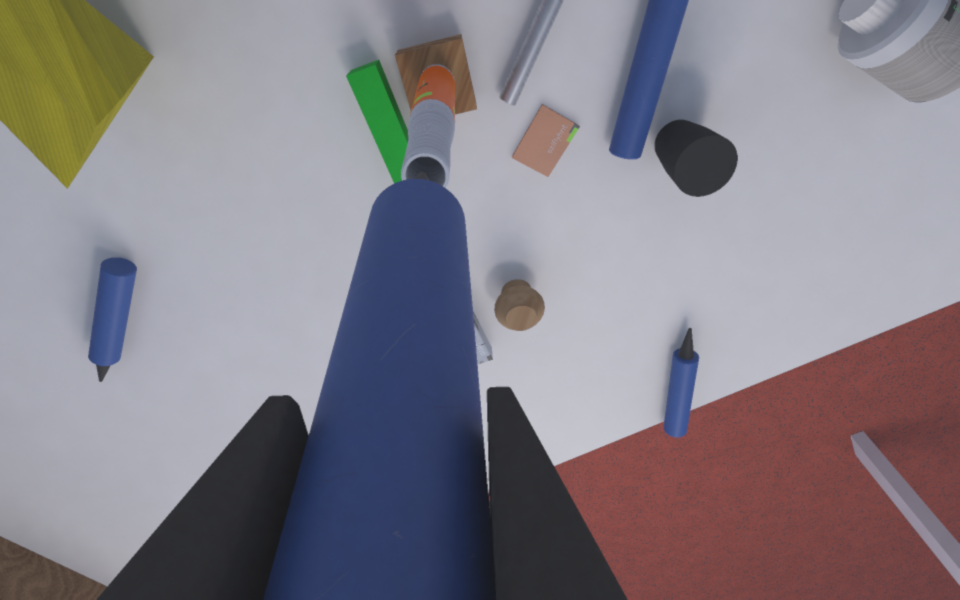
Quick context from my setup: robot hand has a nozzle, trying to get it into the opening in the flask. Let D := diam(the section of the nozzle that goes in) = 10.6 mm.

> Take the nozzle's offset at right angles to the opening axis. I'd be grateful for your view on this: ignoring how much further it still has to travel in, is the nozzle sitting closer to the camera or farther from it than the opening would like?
closer
